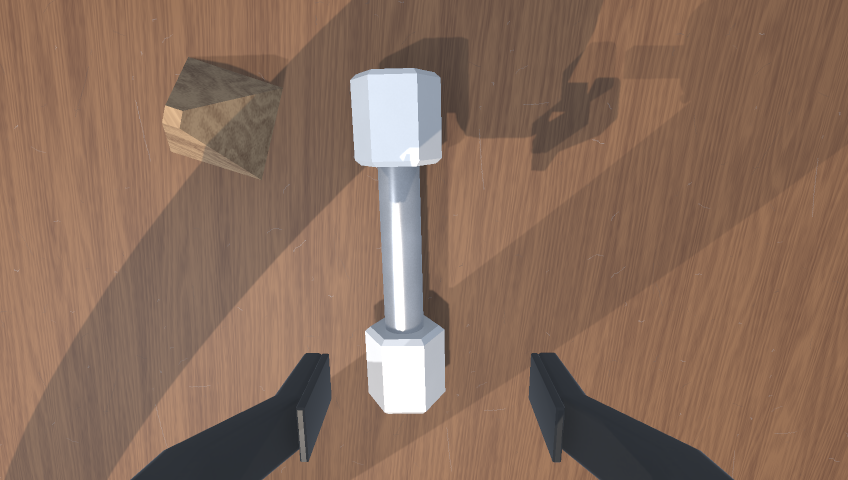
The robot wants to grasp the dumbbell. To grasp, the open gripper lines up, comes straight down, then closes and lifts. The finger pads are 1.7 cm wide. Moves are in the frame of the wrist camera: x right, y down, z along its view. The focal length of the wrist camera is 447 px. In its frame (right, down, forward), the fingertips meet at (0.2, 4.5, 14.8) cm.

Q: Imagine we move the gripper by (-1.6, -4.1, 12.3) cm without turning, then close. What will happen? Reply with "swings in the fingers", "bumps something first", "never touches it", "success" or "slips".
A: success
